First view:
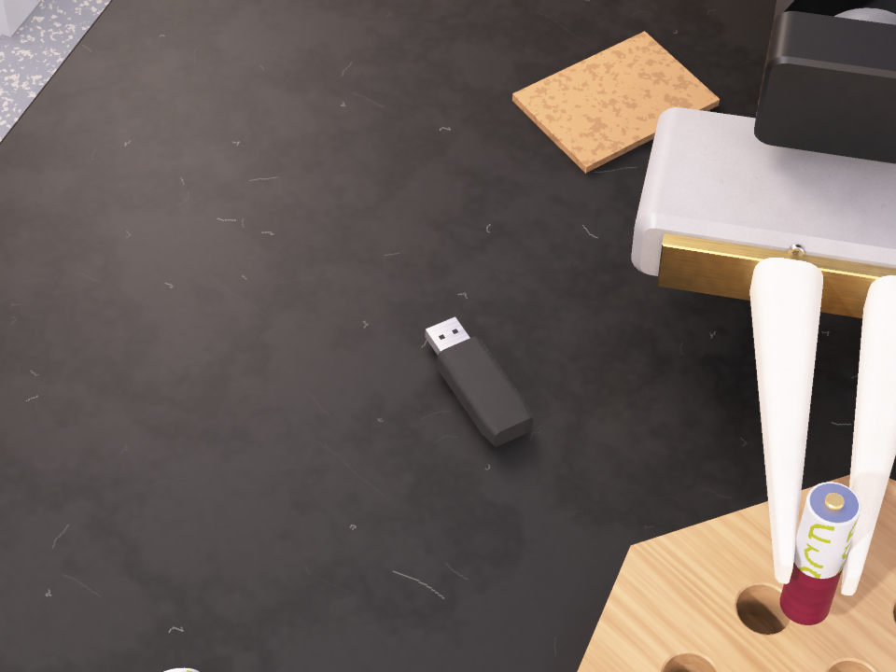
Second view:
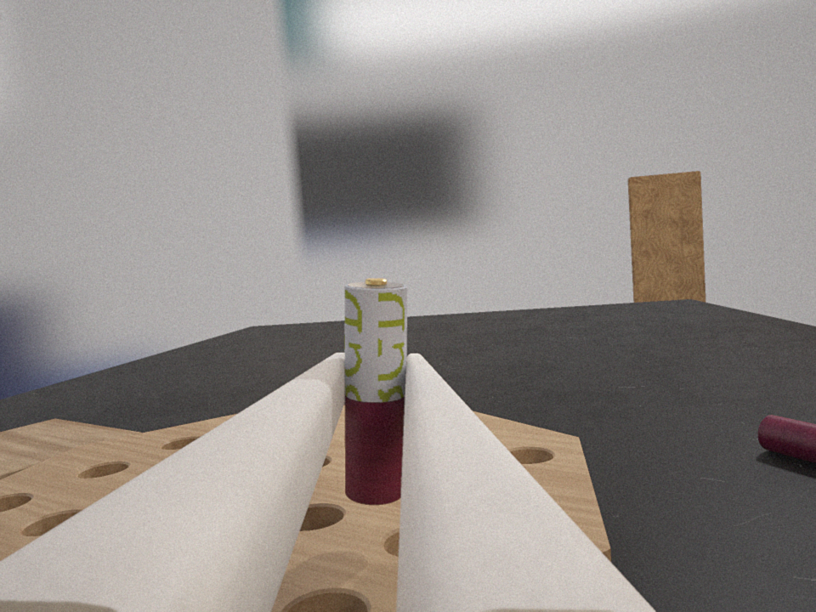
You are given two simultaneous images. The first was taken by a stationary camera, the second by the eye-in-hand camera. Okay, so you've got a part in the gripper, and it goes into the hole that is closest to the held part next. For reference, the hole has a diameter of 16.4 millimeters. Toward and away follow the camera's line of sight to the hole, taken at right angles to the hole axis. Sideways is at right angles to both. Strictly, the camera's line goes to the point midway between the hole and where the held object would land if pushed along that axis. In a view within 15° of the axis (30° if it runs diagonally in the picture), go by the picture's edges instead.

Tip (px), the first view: (804, 604)
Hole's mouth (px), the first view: (764, 608)
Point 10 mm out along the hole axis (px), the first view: (771, 592)
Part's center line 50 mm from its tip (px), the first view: (834, 502)
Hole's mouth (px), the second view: (418, 539)
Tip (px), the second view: (375, 492)
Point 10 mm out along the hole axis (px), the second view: (415, 498)
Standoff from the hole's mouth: 1.13 cm
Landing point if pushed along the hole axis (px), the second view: (378, 538)
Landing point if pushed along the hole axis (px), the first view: (795, 622)
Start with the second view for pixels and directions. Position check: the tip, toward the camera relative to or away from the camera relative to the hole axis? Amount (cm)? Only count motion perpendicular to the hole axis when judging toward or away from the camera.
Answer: Away, 0.28 cm
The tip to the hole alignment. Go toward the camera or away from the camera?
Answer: Toward
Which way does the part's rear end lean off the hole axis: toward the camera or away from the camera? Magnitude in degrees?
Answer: Toward, 4°
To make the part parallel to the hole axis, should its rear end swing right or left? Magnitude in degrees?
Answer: Left, 5°
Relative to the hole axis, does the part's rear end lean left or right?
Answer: Right
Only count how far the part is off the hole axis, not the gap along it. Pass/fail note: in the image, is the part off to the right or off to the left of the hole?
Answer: Off to the left
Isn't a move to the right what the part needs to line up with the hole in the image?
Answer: Yes
